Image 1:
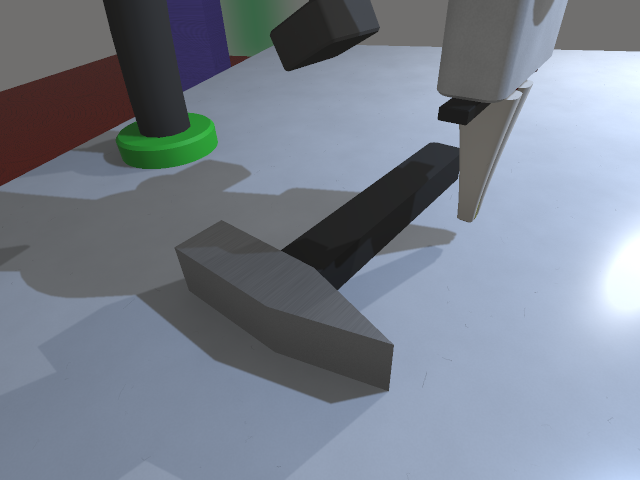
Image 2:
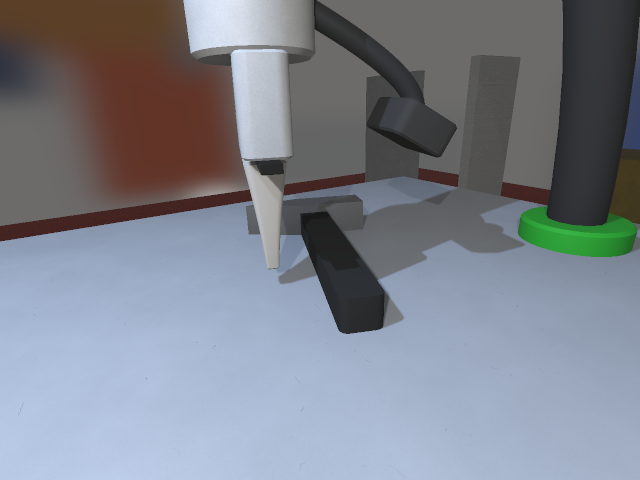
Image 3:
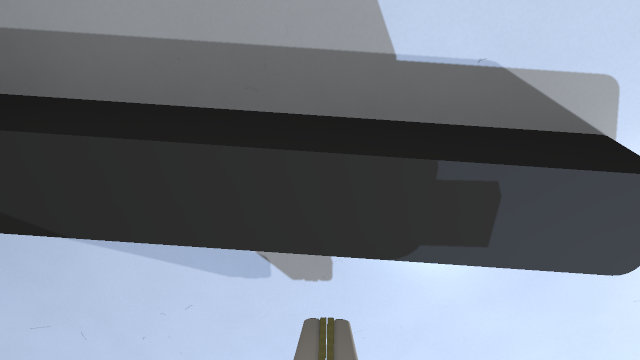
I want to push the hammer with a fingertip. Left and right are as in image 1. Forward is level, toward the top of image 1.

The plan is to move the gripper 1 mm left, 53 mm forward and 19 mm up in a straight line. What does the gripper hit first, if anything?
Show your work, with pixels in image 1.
Path of the gripper's tip: (467, 216) to (447, 151)
Height above the table: 15 mm to 34 mm
Nothing is in the way.
Answer: Nothing
